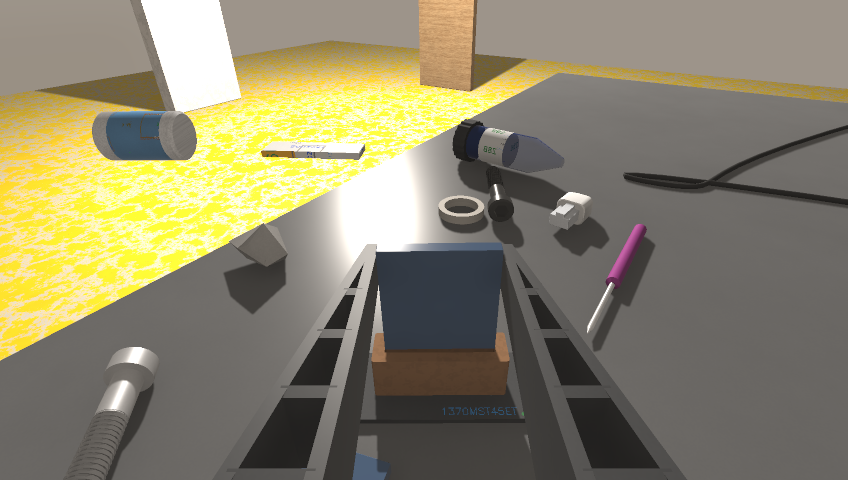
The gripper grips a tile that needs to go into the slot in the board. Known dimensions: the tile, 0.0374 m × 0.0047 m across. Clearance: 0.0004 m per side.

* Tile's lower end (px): [439, 344]
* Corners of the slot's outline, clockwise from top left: [385, 341], [494, 340], [496, 352], [384, 352]
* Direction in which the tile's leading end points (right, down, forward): [0.02, 0.85, 0.53]
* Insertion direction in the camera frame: [0.01, 0.85, 0.53]
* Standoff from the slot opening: 1 mm
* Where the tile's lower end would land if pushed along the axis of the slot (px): [439, 346]
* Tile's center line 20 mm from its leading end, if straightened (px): [440, 299]
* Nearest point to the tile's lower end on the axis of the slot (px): [440, 343]
